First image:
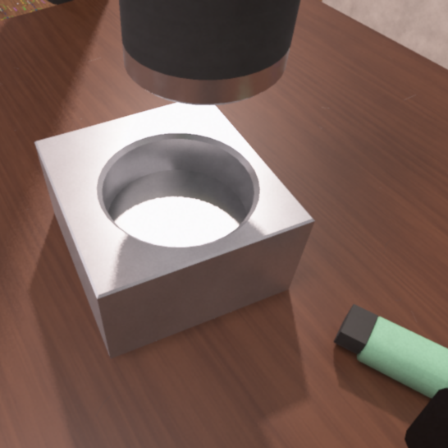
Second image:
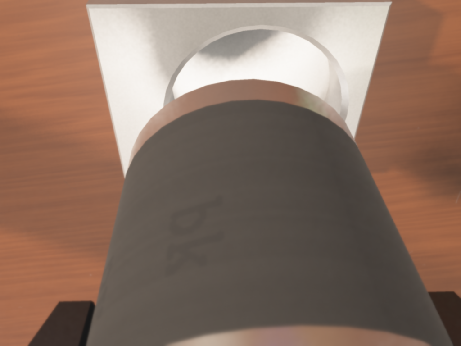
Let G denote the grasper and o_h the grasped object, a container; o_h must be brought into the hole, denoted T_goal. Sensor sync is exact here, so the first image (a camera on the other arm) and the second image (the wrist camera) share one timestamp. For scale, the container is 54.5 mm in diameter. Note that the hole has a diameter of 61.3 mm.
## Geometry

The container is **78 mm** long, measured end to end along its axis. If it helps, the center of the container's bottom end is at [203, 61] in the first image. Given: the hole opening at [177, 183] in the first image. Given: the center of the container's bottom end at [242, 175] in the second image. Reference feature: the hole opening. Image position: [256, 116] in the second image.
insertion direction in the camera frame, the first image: [0.03, 0.62, 0.78]
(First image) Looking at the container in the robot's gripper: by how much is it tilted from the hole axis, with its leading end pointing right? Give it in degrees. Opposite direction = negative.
0
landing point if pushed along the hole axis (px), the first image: [196, 162]
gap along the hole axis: 44.7 mm
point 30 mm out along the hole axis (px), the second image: [265, 173]
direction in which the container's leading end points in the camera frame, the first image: [0.03, 0.62, 0.78]
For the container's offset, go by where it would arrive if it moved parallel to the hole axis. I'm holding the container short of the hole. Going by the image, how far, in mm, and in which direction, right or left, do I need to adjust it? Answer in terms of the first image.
7.4 mm, left
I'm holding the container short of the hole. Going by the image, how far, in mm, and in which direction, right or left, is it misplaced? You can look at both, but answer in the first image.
7.4 mm, right
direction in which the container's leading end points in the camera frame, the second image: [-0.04, -0.66, 0.75]
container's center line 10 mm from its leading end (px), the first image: [205, 33]
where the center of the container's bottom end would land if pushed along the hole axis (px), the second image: [233, 85]
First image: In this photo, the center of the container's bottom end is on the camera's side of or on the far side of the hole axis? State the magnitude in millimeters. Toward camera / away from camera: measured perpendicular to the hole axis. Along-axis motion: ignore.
13.2 mm to the far side
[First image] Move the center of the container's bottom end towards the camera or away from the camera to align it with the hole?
towards
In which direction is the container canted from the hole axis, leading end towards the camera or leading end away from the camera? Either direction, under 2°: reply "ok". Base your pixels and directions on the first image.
ok
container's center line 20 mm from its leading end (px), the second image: [249, 239]
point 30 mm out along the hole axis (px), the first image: [179, 121]
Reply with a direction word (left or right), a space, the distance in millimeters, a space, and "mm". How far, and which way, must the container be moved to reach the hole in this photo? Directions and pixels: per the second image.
right 6.3 mm
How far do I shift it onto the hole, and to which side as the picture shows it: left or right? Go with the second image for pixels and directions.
6.3 mm to the right
